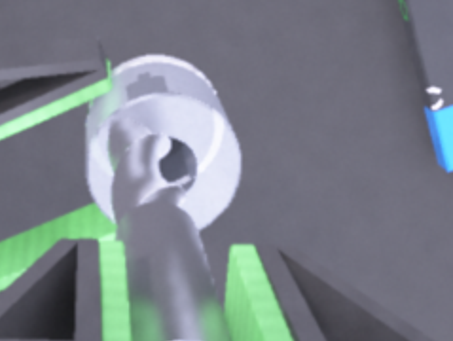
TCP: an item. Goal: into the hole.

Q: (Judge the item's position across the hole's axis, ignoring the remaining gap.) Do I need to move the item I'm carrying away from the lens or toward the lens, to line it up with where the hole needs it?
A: I need to move it away from the lens.

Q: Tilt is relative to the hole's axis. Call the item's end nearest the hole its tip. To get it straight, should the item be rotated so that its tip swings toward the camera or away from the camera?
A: Toward the camera

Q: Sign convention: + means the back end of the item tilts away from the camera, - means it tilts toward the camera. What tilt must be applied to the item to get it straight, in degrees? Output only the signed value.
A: +3

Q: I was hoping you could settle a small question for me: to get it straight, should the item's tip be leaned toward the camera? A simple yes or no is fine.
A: Yes

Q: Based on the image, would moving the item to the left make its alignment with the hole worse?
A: Yes
